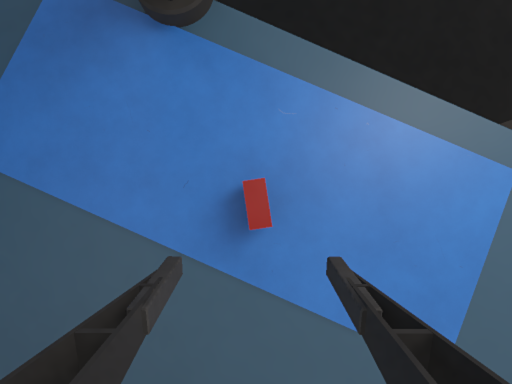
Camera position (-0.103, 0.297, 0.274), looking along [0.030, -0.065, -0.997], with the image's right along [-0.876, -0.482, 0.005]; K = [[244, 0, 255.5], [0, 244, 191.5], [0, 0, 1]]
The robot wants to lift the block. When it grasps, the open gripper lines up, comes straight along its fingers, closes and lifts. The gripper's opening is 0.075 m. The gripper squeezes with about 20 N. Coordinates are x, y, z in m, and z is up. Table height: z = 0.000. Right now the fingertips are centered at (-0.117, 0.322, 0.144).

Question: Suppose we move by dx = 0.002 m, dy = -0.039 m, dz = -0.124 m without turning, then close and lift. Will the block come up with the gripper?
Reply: Yes

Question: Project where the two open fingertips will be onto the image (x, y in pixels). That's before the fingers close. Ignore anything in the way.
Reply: (235, 203) and (307, 203)
